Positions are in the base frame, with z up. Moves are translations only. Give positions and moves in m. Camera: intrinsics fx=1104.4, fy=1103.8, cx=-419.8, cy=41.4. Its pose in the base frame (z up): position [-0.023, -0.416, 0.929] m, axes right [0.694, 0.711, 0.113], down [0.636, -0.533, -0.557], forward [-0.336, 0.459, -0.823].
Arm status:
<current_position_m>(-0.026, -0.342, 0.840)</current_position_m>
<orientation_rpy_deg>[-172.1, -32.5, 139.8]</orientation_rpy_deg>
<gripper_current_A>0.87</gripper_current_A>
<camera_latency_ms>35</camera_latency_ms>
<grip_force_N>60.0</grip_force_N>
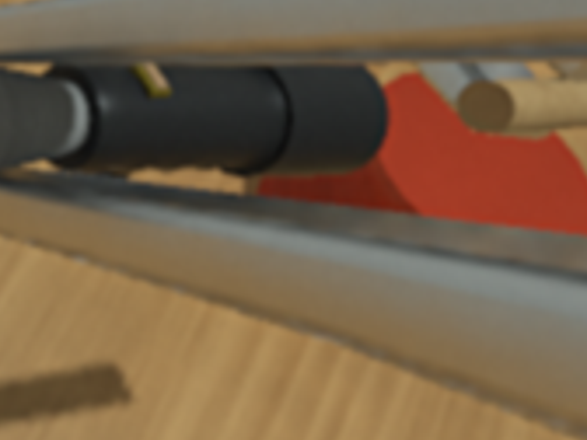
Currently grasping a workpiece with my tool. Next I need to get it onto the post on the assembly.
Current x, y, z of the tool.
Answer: (-0.026, -0.342, 0.840)
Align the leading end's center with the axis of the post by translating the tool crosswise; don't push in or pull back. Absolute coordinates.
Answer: (-0.025, -0.342, 0.843)
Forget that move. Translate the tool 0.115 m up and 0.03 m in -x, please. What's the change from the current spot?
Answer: (-0.030, 0.000, 0.115)
